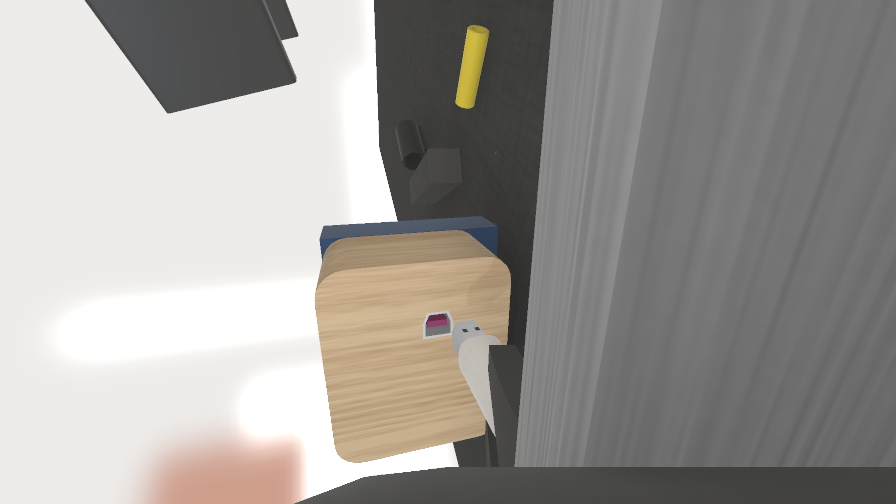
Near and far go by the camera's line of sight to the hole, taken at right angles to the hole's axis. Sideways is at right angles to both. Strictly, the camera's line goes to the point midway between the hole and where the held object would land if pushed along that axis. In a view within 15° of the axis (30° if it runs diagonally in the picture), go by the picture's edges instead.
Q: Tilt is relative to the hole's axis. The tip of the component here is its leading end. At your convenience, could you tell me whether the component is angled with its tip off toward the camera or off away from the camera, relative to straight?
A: Away
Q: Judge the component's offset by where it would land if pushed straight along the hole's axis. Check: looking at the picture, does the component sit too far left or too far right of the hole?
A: Too far right
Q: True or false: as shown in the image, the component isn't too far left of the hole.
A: True
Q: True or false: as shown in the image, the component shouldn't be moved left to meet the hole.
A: False
